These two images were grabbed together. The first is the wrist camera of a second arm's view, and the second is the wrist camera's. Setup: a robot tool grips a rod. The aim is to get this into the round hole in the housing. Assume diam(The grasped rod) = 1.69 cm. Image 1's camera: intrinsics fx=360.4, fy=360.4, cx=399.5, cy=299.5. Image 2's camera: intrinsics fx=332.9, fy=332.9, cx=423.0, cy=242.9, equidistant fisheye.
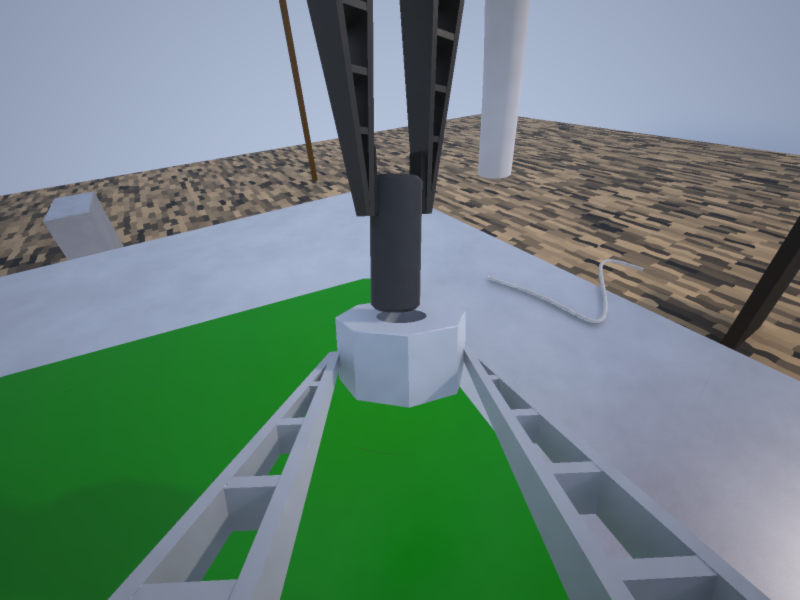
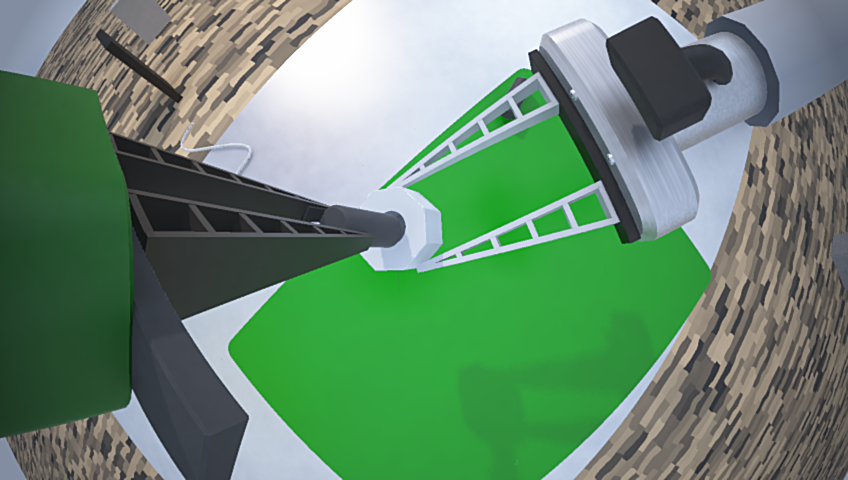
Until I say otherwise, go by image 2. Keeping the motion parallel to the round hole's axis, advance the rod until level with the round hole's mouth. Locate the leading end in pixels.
(391, 231)
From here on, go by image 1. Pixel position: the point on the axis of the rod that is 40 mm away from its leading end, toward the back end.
(395, 186)
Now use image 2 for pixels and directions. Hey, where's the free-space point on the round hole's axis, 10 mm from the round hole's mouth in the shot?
(380, 226)
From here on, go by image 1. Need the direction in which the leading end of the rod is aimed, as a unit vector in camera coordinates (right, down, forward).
[-0.01, 0.98, 0.20]
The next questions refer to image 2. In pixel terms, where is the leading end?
(388, 231)
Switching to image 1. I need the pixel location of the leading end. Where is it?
(395, 307)
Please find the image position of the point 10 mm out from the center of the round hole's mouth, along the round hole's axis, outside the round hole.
(400, 287)
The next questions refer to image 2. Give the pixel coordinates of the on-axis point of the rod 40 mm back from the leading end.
(337, 225)
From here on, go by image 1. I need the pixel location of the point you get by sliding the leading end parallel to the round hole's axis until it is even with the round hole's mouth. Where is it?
(395, 315)
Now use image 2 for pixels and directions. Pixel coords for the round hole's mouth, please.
(390, 227)
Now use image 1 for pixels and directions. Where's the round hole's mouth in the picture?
(401, 315)
